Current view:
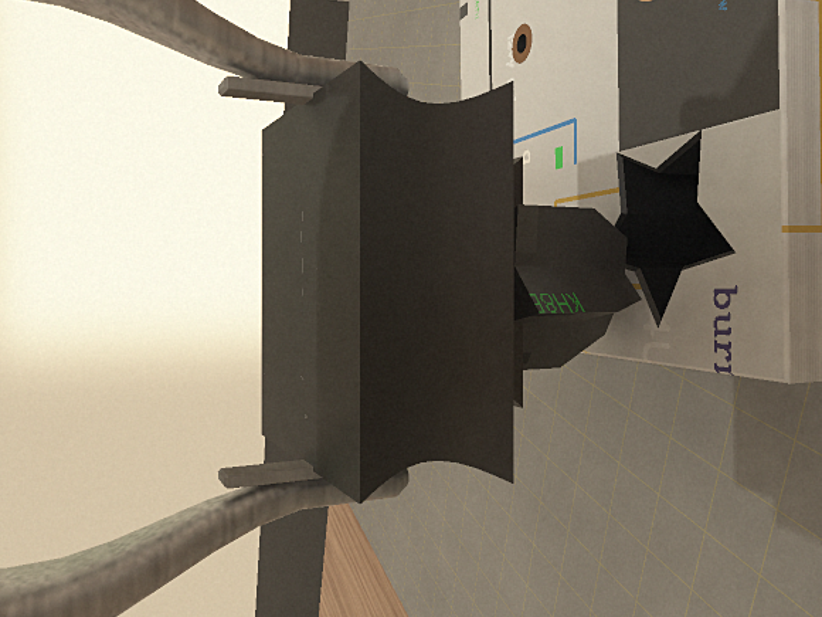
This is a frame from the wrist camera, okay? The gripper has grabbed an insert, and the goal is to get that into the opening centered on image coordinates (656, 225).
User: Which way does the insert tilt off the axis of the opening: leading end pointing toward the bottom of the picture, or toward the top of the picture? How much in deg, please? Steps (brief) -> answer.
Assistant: Leading end at (604, 282)
50 mm back along its center line: (364, 282)
If it were straight, that would be at (355, 286)
The difference has a component of 4.7 px toward the top of the picture
At about 6.03 px/mm, that's 4.7 / 6.03 = 0.8 mm
Its tail end leans asin(0.8 / 50) = 1° that way, so its leading end points toward the bottom of the picture
So: down, 1°
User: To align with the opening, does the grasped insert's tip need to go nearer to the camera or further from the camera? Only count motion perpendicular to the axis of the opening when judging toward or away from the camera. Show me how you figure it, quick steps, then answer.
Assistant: Leading end at (604, 282), opening at (656, 225)
Gap along the axis ≈ 0.9 mm
Pushed straight in, it lands at (608, 282)
Its miss has a component of 47.0 px further from the camera
Scale that way ≈ 3.66 px/mm
Offset = 47.0 / 3.66 = 12.8 mm
So: nearer
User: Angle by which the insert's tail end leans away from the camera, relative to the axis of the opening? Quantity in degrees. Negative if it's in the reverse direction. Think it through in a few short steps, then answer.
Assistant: If it were straight, the insert would be seen about 53° from end-on
It's seen about 48° from end-on
Its tail end leans 53 - 48 = 5° nearer to the camera, so its leading end points further from the camera
So: -5
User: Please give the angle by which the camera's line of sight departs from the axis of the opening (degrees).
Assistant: 49°
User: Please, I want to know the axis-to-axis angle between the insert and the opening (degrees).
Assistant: 5°
